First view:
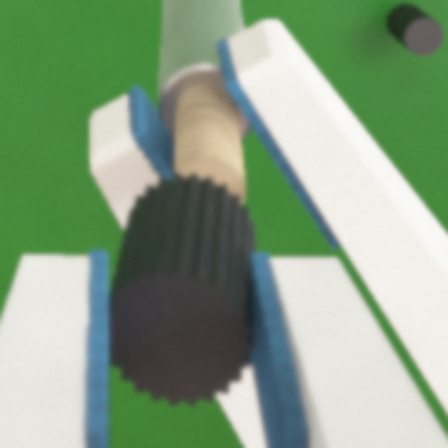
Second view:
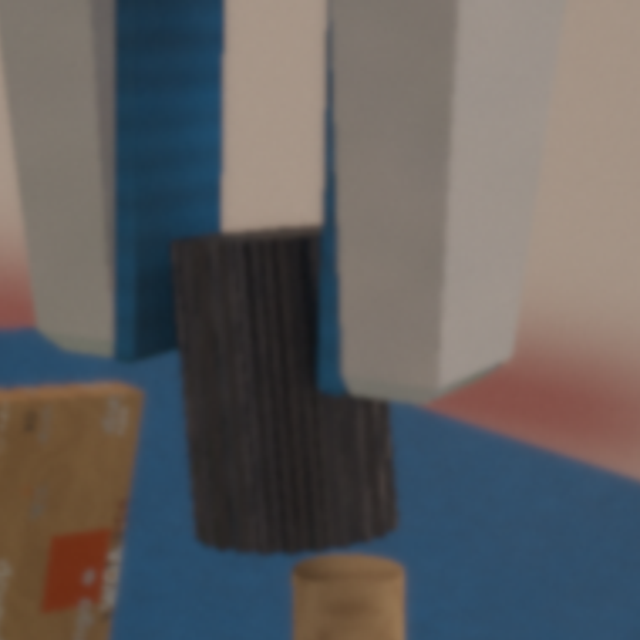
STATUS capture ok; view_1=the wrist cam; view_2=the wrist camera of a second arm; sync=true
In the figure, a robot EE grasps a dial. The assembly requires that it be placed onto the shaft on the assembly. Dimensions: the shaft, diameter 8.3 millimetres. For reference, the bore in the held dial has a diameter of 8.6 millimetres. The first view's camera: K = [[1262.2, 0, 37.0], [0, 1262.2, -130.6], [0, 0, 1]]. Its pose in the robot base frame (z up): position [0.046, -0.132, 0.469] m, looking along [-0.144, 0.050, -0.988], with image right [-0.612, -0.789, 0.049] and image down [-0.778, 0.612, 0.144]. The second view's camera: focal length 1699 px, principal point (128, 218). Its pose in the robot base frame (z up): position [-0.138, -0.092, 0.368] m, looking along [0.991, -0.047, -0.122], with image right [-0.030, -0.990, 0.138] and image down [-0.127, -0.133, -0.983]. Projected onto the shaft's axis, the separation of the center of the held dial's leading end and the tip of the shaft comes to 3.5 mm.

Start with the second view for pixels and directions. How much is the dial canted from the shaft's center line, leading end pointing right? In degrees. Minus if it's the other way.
4
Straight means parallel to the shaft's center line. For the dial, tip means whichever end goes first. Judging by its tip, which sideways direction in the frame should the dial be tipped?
Left
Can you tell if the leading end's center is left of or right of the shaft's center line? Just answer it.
Left
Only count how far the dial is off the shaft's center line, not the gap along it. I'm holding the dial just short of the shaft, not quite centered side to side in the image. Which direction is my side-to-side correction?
Rightward.
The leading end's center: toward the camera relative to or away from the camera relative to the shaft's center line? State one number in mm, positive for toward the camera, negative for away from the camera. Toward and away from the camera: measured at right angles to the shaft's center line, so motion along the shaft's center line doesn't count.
2.1
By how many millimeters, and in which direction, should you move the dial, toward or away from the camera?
2.1 mm away from the camera
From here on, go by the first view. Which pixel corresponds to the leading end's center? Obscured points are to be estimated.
(190, 232)
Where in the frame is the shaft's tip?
(210, 190)
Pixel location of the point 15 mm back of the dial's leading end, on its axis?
(181, 302)
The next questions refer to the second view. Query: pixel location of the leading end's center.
(296, 530)
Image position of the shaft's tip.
(347, 569)
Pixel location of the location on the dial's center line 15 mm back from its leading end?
(279, 326)
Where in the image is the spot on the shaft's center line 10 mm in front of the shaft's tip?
(345, 436)
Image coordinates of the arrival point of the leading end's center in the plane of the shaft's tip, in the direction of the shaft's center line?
(297, 577)
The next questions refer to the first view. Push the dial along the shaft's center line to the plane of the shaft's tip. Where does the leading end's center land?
(190, 218)
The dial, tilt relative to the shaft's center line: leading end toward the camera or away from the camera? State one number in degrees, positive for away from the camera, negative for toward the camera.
0
